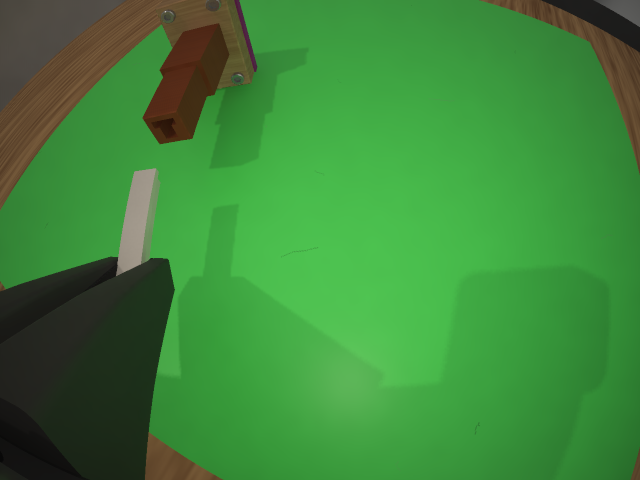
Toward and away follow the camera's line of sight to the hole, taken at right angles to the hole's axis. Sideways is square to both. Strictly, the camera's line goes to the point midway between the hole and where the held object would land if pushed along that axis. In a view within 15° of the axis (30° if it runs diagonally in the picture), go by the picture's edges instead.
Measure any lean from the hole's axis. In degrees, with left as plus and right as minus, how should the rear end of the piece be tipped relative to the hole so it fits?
+6°
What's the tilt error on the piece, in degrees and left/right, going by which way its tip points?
6° left
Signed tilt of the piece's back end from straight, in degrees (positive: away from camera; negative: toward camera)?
+2°
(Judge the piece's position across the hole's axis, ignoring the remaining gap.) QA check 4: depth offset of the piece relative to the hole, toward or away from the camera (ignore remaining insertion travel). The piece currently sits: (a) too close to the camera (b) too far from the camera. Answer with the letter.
b
